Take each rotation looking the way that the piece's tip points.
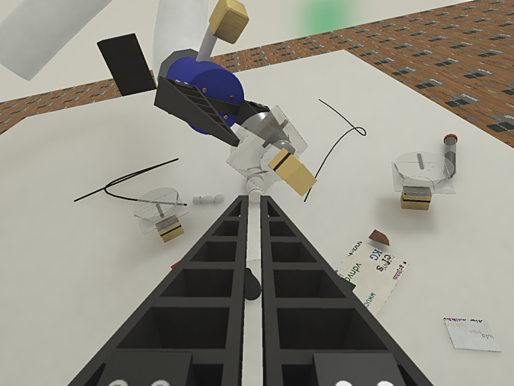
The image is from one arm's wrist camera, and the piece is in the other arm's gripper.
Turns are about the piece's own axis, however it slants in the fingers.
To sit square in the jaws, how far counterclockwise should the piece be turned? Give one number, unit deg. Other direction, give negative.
-27
